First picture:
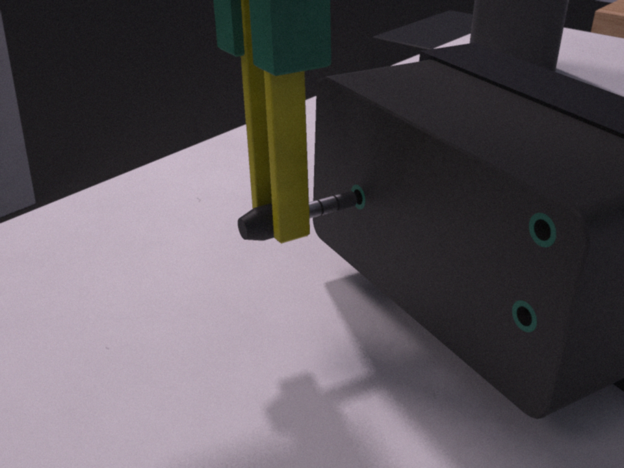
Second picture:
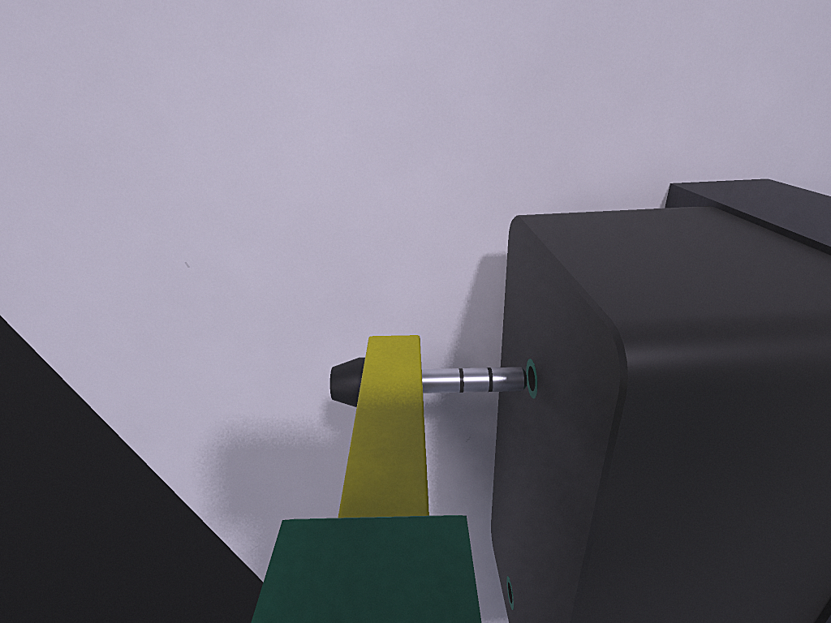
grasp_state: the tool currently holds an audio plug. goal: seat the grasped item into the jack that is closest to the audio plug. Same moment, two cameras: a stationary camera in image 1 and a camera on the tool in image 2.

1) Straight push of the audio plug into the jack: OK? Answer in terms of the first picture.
Yes. It's lined up and straight, so guide it straight in.
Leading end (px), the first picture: (354, 197)
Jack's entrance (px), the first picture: (358, 196)
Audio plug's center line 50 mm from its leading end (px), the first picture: (244, 228)
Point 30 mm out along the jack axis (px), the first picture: (294, 213)
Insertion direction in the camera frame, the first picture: [0.86, -0.24, 0.46]
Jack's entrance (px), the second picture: (531, 378)
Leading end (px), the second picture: (524, 378)
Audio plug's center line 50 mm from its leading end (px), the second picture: (335, 383)
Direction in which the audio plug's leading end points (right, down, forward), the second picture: [1.00, -0.02, 0.01]
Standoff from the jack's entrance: 1.8 mm
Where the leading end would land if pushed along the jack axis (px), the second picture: (531, 378)
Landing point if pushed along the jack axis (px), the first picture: (358, 196)
